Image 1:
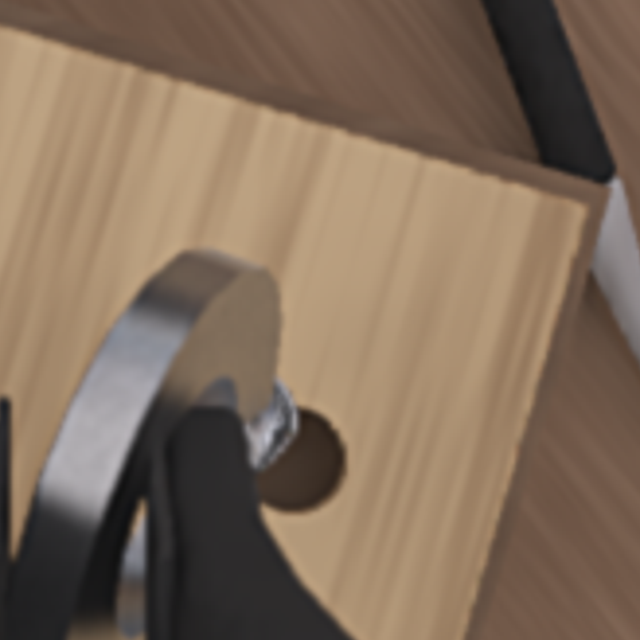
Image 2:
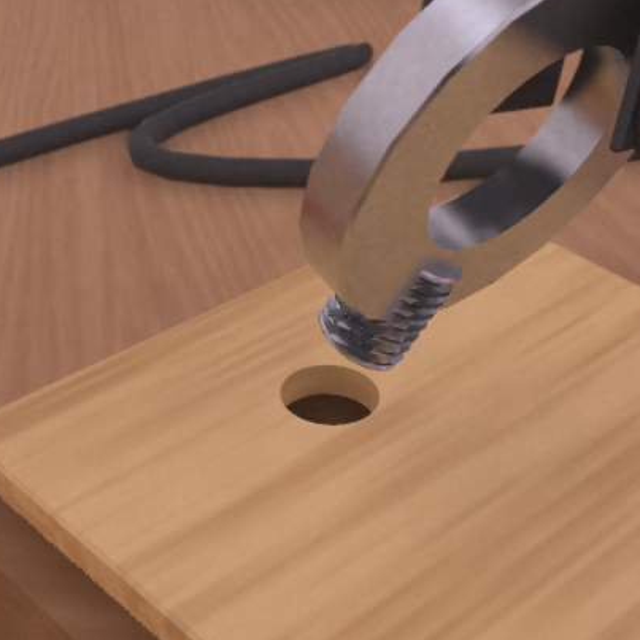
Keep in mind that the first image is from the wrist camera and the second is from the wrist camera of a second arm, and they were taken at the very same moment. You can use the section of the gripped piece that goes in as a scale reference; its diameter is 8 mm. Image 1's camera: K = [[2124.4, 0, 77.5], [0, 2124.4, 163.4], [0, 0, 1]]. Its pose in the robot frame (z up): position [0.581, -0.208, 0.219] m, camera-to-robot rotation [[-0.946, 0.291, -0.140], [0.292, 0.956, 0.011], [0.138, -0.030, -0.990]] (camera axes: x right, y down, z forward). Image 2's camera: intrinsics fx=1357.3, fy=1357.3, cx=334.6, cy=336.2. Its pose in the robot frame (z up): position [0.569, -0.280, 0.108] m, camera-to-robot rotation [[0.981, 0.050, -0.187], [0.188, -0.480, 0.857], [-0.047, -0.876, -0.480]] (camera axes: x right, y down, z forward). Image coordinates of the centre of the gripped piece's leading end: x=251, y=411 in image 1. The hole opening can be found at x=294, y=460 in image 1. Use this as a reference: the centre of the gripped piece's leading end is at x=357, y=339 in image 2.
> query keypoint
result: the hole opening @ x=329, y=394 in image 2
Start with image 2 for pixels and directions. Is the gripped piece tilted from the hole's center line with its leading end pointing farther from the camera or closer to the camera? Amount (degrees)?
Closer, 2°
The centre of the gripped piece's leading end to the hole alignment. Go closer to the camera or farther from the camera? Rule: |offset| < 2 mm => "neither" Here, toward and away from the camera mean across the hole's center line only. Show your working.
Leading end at x=357, y=339, hole at x=329, y=394
Gap along the axis ≈ 10.4 mm
Pushed straight in, it lands at x=349, y=437
Its miss has a component of 41.3 px closer to the camera
Scale that way ≈ 6.89 px/mm
Offset = 41.3 / 6.89 = 6.0 mm
Answer: Farther
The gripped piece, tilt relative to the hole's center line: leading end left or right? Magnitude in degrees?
Left, 27°
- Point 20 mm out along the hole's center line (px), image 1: x=321, y=478
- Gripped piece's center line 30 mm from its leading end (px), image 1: x=103, y=531
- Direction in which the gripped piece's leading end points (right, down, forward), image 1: [0.40, -0.16, 0.90]
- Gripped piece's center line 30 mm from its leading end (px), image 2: x=571, y=44
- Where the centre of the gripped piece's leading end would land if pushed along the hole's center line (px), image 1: x=241, y=406
